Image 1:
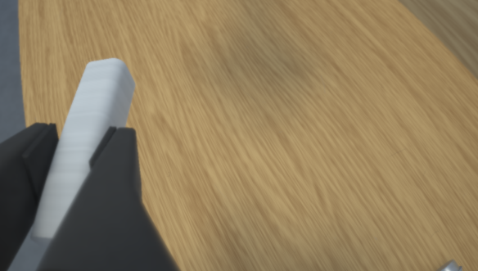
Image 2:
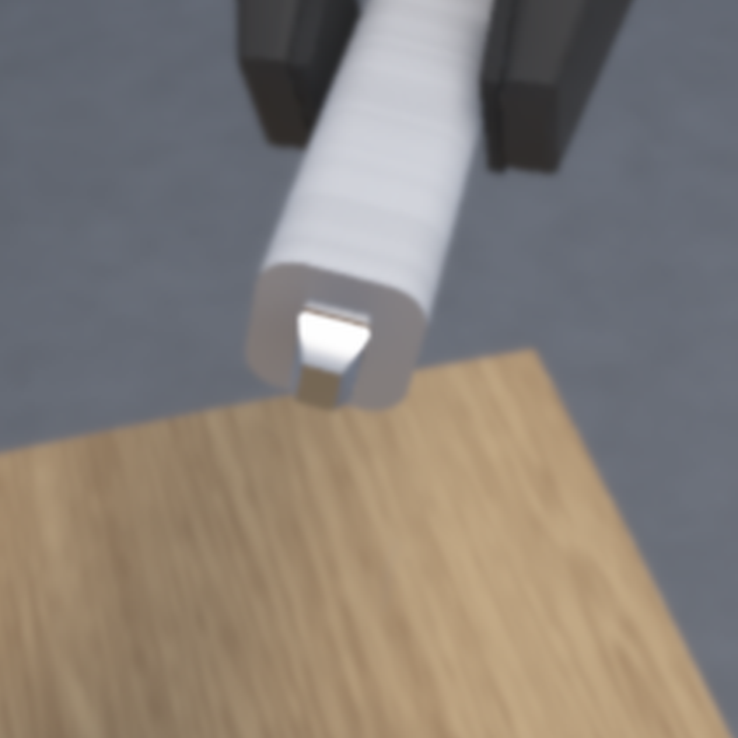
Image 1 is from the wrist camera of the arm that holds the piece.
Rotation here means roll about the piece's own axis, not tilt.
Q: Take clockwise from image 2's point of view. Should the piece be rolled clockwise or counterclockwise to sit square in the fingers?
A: Counterclockwise
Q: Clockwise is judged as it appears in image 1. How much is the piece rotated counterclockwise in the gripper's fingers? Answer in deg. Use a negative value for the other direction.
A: 12
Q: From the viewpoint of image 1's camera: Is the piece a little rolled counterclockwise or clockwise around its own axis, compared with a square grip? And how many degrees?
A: Counterclockwise, 12°
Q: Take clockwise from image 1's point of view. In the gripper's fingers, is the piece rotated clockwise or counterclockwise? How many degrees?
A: Counterclockwise, 12°
